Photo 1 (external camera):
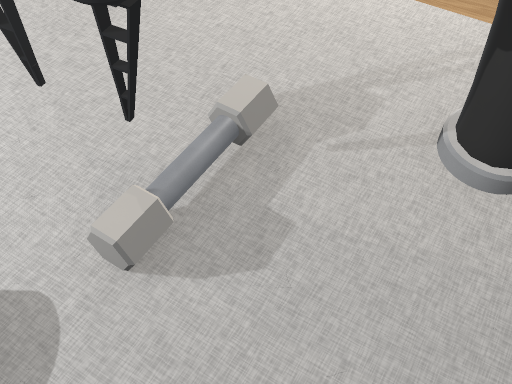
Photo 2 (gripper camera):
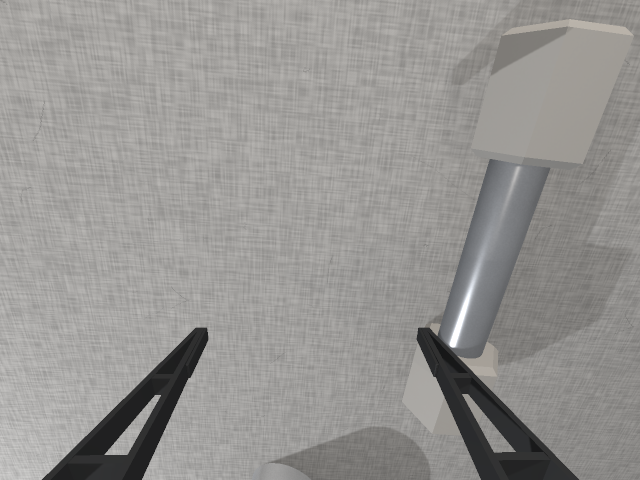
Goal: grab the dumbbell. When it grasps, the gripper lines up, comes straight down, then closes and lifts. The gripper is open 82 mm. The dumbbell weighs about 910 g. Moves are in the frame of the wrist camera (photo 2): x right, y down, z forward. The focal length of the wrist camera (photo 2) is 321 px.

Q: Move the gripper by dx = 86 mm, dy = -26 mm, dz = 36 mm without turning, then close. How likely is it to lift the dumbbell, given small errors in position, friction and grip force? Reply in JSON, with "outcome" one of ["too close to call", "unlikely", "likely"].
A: {"outcome": "likely"}
